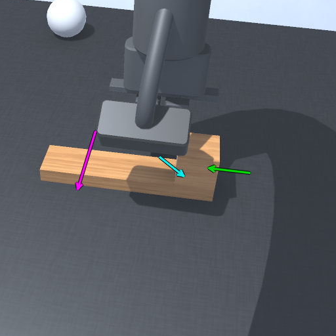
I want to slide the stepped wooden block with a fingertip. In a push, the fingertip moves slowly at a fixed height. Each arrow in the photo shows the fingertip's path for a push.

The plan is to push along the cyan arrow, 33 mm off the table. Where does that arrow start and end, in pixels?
From (160, 157) to (183, 175)

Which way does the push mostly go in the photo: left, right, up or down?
right

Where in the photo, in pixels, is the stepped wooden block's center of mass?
(151, 168)

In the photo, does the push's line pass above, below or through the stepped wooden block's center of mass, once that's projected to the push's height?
Through it

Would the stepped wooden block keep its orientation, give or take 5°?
Yes
